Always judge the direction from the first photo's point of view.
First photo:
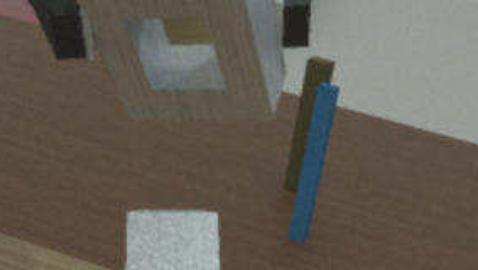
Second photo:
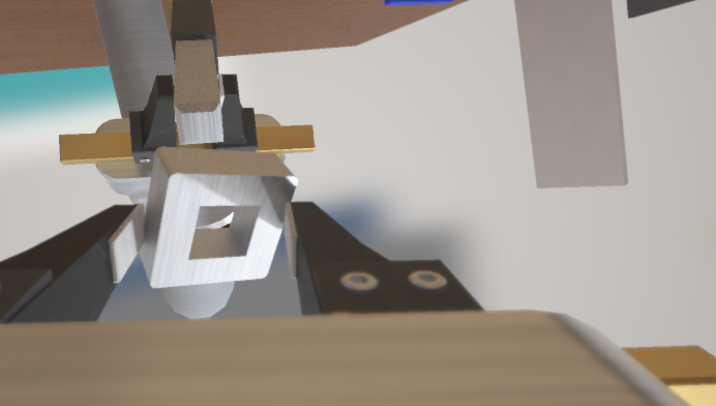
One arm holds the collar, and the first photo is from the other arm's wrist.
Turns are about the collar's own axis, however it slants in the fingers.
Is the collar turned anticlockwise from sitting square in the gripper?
Yes
